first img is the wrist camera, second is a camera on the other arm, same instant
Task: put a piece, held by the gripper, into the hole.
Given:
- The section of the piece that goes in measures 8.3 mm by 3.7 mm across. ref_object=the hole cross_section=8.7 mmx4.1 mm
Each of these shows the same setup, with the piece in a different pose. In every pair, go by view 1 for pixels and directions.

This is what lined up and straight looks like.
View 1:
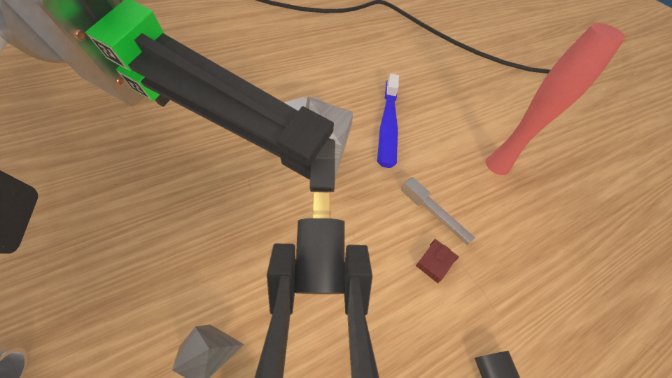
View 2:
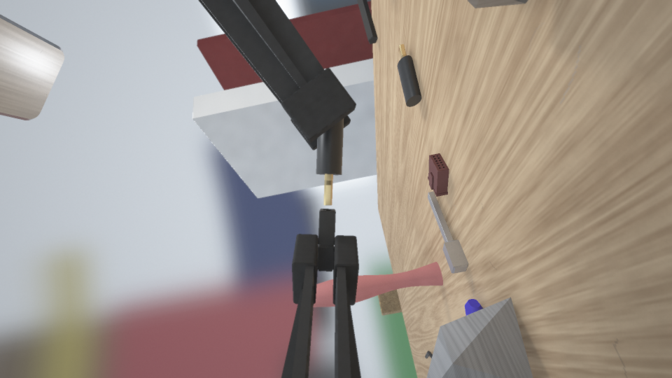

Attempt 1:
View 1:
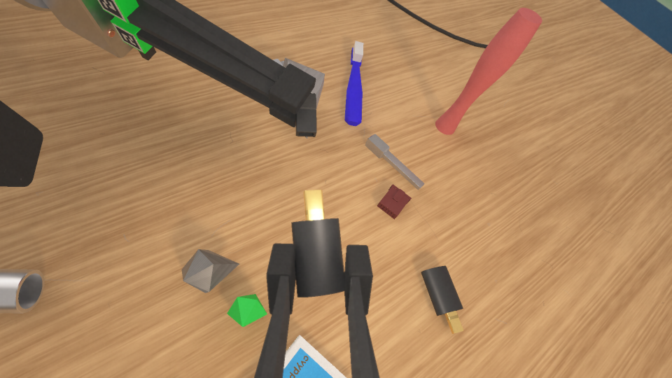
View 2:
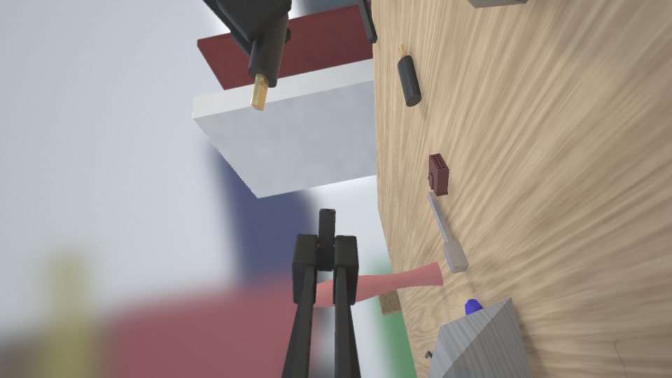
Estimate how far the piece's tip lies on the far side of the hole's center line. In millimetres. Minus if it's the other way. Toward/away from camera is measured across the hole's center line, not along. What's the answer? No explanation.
-32.1
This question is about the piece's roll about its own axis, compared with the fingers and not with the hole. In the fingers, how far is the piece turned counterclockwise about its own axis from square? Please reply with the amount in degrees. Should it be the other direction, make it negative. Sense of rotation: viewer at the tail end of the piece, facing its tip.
-14
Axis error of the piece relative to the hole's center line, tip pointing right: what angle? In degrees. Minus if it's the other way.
-4
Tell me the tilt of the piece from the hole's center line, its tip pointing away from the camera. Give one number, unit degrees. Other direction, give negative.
-8
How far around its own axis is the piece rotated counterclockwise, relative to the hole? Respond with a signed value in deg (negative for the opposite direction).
-6
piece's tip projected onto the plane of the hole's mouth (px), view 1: (311, 104)
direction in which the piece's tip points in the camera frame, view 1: [-0.10, -0.98, 0.14]
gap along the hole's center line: 43.5 mm

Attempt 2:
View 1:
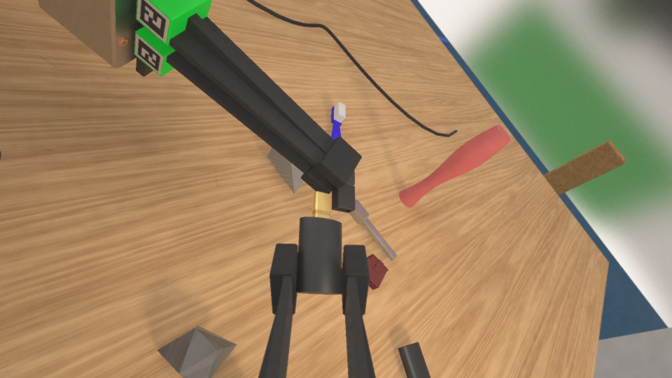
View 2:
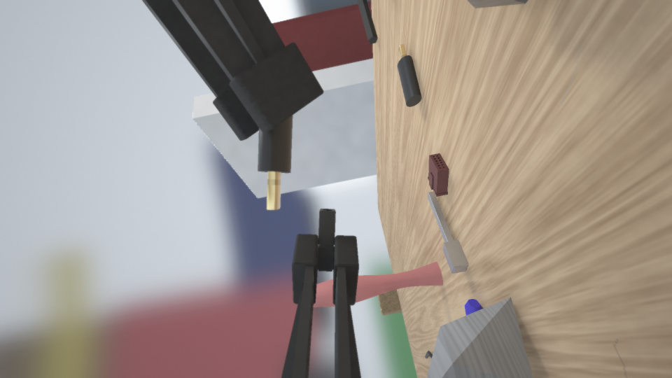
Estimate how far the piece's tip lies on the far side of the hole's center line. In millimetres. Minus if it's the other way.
-29.7
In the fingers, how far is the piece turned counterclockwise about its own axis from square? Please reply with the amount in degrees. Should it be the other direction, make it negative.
-30
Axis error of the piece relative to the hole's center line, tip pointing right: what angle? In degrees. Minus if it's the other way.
0
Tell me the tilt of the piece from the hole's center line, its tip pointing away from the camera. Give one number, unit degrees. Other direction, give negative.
0
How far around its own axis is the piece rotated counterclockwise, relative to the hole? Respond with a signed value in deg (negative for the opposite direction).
-1
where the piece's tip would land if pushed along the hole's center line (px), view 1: (322, 190)
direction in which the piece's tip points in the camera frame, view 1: [0.01, -0.93, 0.37]
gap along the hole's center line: 1.7 mm

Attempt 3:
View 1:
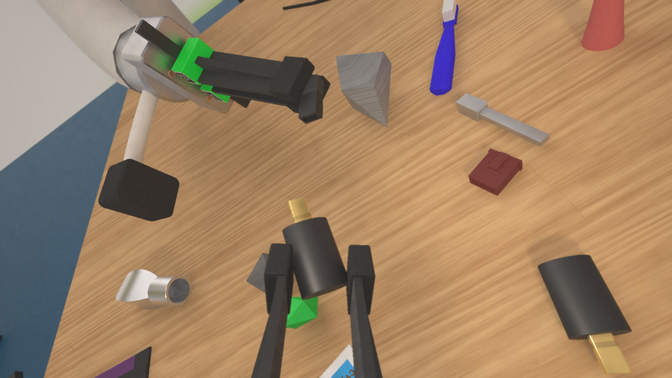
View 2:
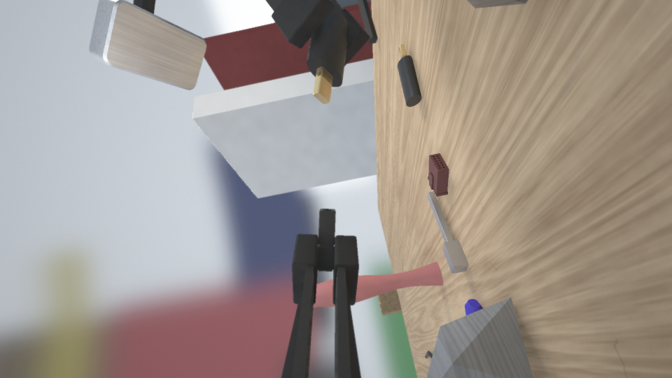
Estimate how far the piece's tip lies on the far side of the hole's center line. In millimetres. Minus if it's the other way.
-1.8
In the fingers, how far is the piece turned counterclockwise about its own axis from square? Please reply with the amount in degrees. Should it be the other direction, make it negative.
-4
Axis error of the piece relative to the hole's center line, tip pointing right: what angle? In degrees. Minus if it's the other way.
-19
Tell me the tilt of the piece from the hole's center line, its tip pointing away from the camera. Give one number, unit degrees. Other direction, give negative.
9
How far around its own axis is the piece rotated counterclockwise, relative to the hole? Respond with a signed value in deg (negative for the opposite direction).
-39
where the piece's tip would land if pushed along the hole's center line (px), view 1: (301, 115)
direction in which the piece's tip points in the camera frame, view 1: [-0.33, -0.83, 0.45]
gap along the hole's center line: 47.9 mm

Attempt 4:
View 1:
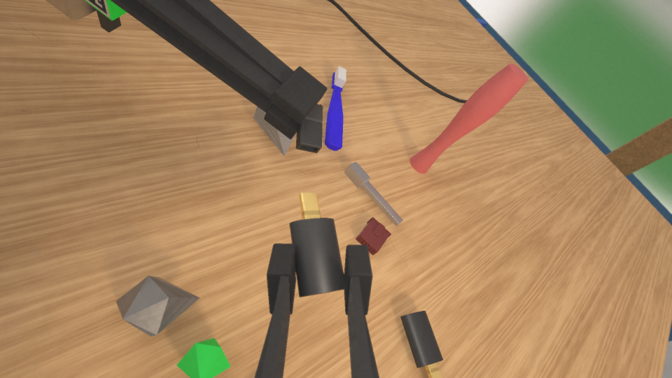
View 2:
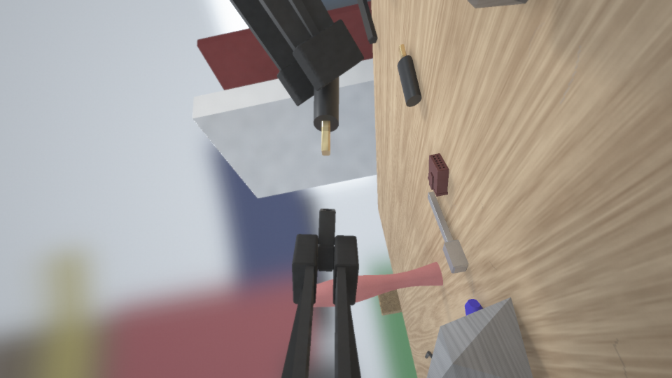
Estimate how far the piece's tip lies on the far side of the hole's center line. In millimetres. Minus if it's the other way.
-1.6
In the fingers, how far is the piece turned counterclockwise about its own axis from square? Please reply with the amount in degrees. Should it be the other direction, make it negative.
-23
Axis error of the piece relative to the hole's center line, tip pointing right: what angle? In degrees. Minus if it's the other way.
-11
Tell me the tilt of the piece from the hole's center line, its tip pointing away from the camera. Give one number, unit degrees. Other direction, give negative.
-2
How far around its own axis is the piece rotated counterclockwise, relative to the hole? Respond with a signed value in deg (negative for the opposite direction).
-2
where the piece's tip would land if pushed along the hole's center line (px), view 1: (309, 147)
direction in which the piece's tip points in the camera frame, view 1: [-0.18, -0.93, 0.32]
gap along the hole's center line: 24.8 mm

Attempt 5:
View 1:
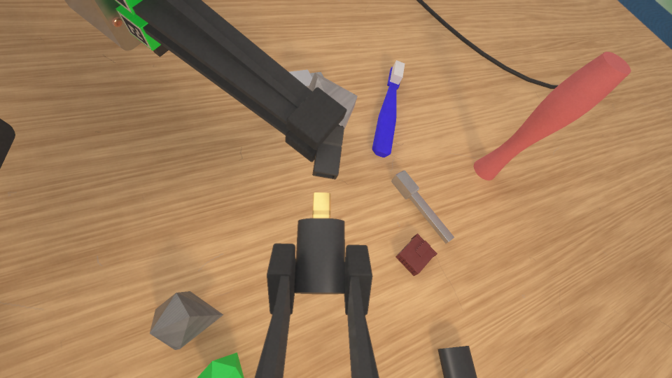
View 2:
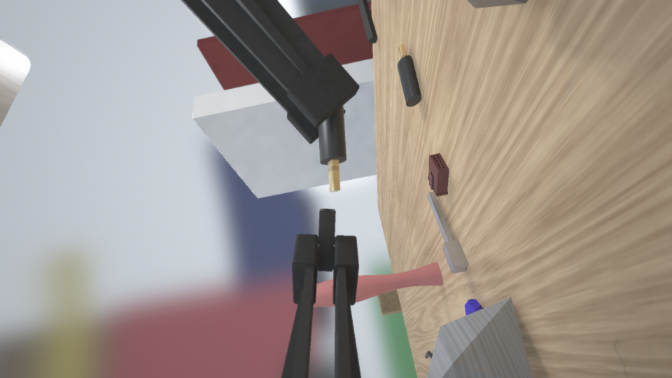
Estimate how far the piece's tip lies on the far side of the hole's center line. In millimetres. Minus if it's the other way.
2.9
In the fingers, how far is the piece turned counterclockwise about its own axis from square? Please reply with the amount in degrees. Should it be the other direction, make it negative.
2
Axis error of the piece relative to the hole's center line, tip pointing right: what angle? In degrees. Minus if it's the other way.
-6
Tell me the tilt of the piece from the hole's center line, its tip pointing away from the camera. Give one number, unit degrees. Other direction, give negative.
5
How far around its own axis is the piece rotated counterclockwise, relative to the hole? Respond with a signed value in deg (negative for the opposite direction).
10
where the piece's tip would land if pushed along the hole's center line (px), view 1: (324, 177)
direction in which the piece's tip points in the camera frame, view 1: [0.01, -0.93, 0.37]
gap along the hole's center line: 8.2 mm
